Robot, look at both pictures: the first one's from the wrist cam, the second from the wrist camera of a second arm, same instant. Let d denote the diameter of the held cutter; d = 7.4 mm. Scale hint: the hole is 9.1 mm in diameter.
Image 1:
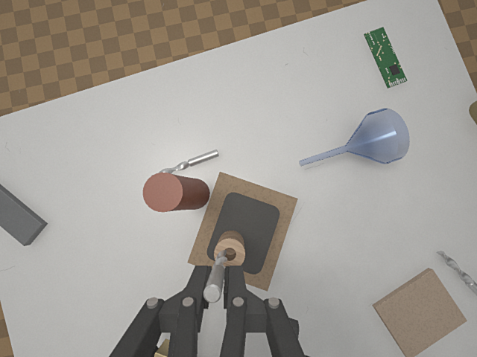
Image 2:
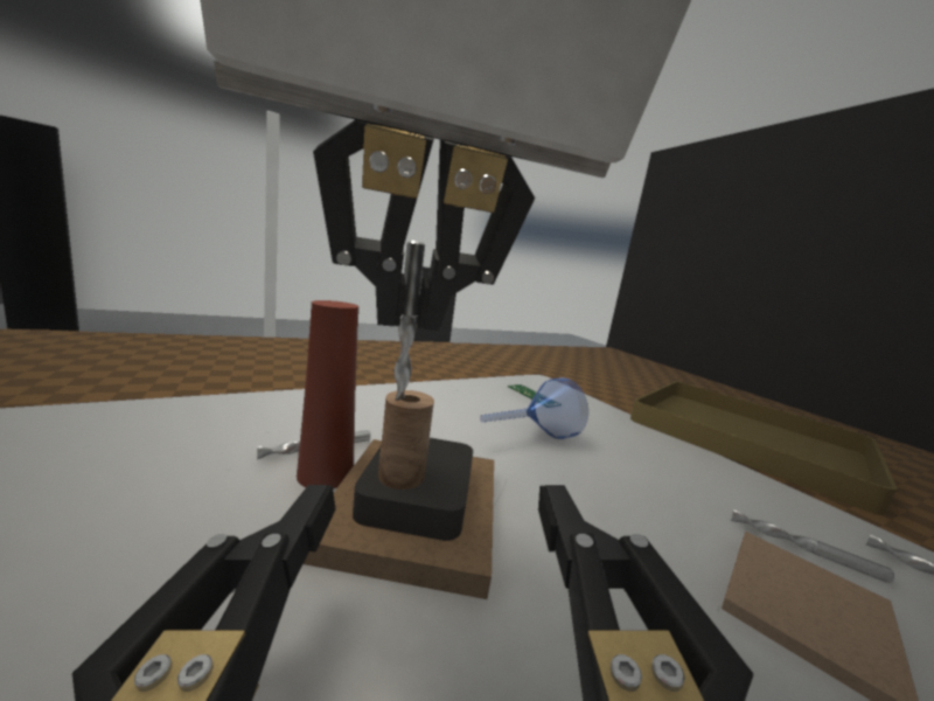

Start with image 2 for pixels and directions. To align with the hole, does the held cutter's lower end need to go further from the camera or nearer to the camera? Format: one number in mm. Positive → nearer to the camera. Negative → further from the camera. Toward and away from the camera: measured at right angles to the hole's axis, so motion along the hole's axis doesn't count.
-1
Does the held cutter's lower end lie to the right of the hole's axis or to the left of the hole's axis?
left
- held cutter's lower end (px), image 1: (222, 254)
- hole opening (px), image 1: (229, 254)
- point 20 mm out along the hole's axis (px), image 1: (228, 262)
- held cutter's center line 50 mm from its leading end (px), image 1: (216, 280)
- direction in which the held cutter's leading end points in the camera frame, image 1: [0.00, 0.08, 1.00]
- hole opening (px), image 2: (410, 398)
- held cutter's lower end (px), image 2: (399, 398)
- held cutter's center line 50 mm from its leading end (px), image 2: (411, 284)
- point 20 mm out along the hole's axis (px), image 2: (415, 355)
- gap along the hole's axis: 0 mm
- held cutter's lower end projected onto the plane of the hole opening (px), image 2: (399, 398)
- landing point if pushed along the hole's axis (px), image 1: (223, 254)
